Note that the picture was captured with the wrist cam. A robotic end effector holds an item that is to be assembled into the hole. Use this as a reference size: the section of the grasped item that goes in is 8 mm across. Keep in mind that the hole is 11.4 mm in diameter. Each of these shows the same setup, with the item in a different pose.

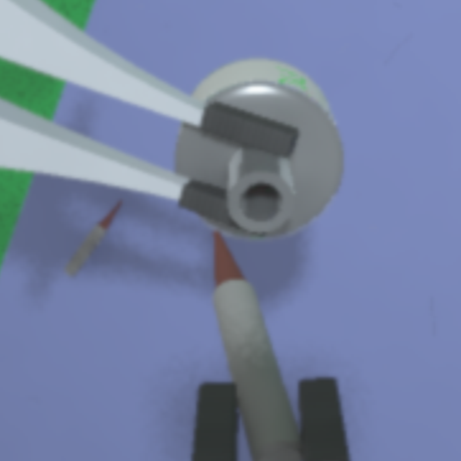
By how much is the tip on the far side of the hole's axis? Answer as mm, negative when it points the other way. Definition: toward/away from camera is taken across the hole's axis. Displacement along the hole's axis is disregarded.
0

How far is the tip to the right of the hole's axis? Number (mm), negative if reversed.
-11
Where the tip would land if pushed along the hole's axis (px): (218, 203)

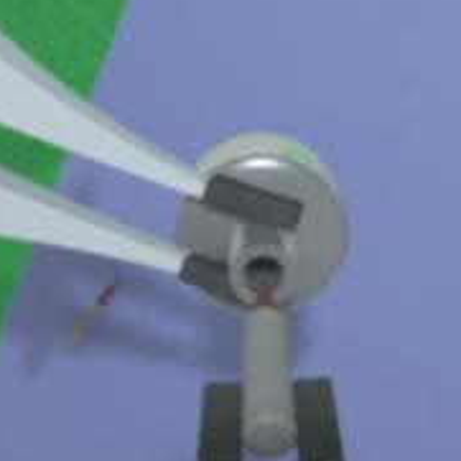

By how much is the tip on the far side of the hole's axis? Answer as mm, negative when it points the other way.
0

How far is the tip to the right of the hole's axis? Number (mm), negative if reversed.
0
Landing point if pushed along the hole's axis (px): (263, 275)

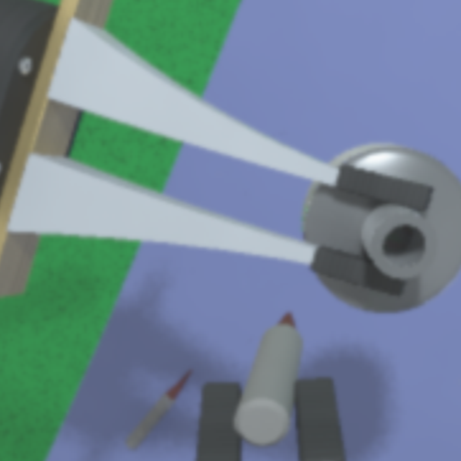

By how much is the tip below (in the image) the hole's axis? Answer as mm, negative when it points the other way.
+16

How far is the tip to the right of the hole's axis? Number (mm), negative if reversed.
-30
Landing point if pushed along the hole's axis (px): (288, 308)

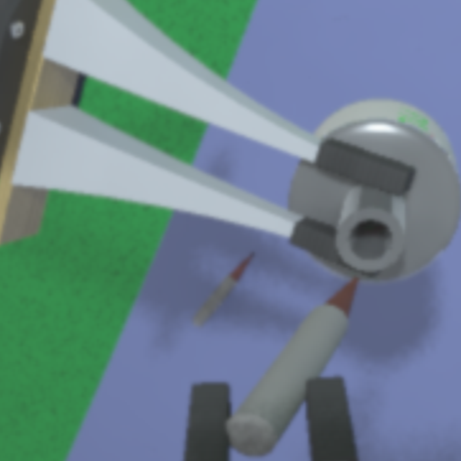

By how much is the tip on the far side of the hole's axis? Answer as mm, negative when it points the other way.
+7

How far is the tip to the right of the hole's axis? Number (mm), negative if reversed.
-2
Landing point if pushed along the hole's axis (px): (358, 264)

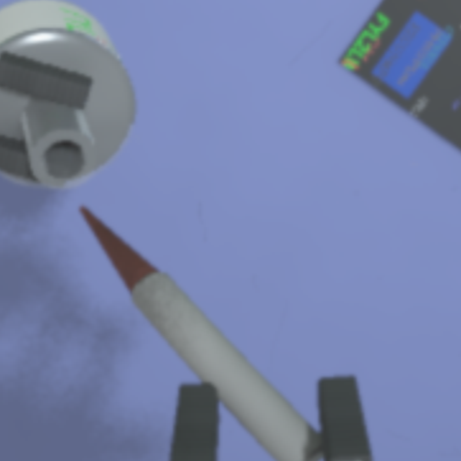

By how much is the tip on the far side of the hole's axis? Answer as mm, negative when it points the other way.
-6
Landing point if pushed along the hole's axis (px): (61, 140)

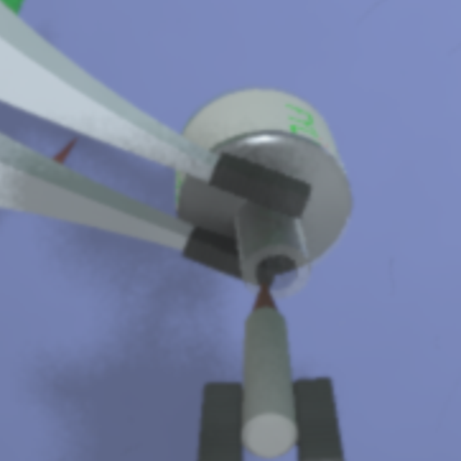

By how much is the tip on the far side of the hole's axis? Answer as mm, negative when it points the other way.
-1

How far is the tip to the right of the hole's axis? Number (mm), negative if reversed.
-4
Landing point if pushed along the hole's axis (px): (261, 271)

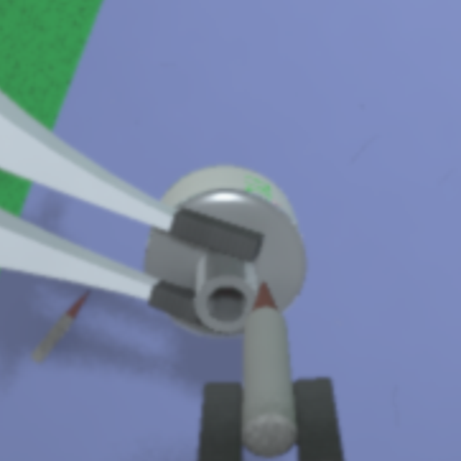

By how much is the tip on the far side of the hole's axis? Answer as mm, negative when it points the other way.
-14

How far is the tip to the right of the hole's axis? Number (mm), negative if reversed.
+10
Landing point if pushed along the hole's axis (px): (259, 255)

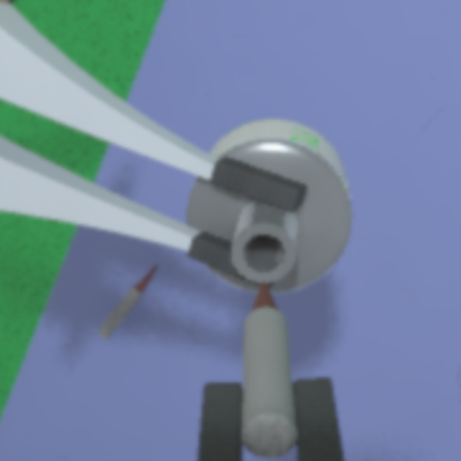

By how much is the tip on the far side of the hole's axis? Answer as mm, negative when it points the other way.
+1

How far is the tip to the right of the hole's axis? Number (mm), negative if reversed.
+1
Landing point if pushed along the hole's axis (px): (267, 258)
